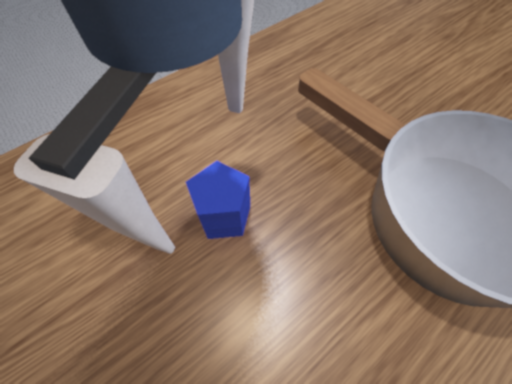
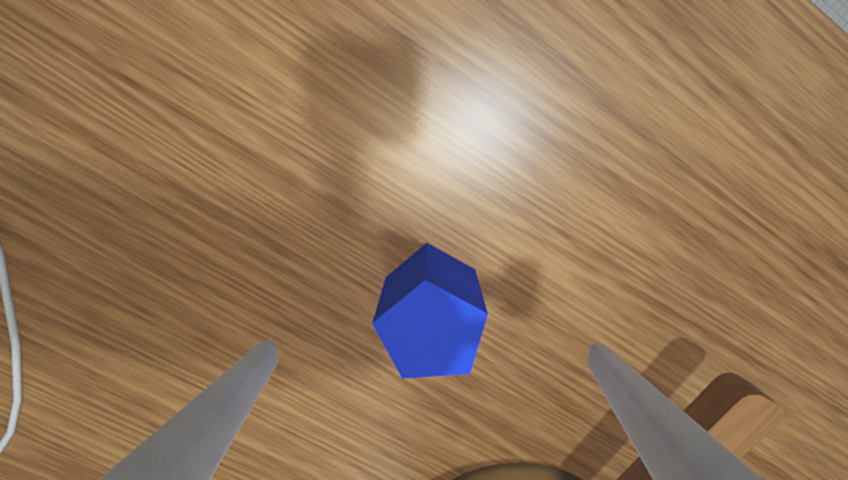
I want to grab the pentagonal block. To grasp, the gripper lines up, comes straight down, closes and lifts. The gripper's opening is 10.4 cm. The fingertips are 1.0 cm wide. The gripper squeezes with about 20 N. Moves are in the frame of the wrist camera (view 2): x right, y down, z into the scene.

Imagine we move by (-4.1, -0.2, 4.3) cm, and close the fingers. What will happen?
A finger hits the pentagonal block on the way in.

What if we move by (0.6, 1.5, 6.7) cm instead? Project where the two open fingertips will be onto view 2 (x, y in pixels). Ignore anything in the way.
(338, 342) and (542, 344)

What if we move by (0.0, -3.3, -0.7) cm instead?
(268, 255) and (597, 257)
